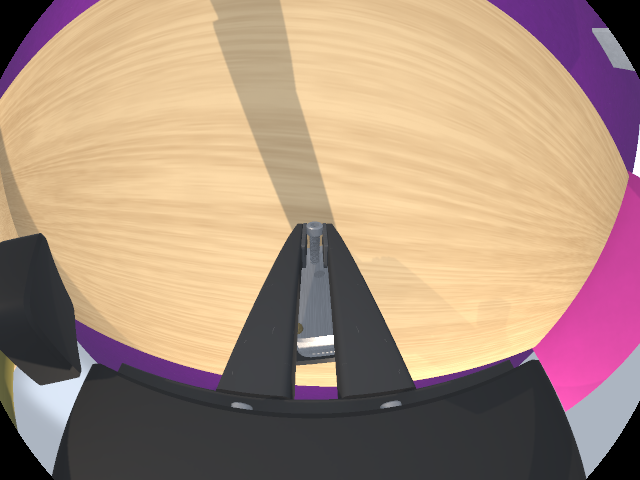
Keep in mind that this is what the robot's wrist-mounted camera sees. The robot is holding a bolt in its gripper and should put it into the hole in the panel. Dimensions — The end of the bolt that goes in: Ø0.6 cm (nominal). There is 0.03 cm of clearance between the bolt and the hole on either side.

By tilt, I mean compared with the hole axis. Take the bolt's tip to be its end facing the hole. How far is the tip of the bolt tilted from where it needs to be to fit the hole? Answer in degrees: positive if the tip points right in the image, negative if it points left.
-11°
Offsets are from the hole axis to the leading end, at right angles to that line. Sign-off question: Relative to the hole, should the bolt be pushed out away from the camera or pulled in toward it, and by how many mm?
In toward the camera, 9.5 mm
